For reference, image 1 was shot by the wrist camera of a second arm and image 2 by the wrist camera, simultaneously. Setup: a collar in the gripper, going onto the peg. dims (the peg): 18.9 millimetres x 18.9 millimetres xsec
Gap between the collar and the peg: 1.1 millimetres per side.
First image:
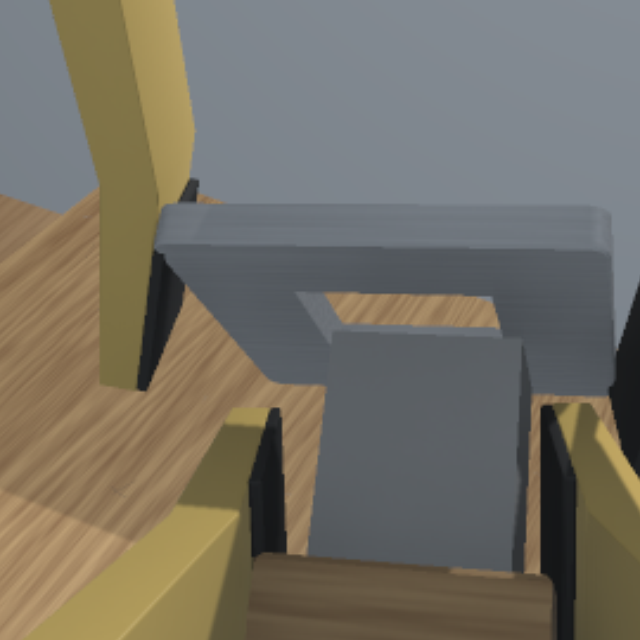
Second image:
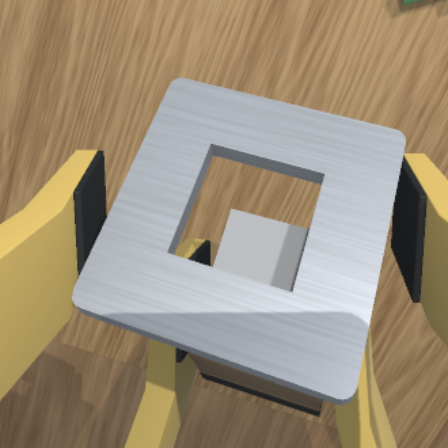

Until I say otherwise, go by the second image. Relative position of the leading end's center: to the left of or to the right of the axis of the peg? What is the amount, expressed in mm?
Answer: left, 1.7 mm
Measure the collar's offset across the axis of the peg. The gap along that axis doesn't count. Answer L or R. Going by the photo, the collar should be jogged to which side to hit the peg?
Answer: R
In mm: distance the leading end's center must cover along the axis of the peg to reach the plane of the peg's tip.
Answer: 5.2 mm
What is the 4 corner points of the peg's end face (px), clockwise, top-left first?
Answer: (231, 208), (332, 235), (308, 345), (198, 311)
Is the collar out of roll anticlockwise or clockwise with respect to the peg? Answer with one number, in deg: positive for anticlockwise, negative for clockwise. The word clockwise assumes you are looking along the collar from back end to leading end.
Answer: -1
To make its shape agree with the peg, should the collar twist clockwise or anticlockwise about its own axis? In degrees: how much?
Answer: anticlockwise, 1 degree
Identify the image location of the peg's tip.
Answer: (267, 272)
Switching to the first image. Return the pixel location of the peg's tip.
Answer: (437, 361)
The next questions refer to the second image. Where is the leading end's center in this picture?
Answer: (249, 222)
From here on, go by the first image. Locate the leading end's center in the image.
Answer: (408, 329)
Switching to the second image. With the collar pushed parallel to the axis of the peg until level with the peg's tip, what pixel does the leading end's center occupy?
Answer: (251, 233)
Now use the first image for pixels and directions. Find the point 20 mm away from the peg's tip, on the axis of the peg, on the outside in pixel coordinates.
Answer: (451, 189)
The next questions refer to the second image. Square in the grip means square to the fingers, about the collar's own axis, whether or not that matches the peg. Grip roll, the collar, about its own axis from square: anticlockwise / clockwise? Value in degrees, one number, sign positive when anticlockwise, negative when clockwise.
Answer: -18
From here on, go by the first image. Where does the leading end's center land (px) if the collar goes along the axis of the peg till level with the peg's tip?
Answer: (404, 374)
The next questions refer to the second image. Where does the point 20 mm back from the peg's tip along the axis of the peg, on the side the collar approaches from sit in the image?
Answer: (261, 232)
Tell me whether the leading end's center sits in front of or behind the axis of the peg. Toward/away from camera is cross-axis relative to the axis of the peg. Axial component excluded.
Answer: behind
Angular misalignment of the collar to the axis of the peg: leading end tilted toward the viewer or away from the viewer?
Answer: toward
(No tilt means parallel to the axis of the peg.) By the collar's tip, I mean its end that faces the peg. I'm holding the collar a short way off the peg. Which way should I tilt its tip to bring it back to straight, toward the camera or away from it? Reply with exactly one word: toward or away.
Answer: away
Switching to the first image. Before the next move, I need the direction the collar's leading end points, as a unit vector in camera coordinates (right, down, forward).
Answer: [-0.10, 0.89, -0.45]
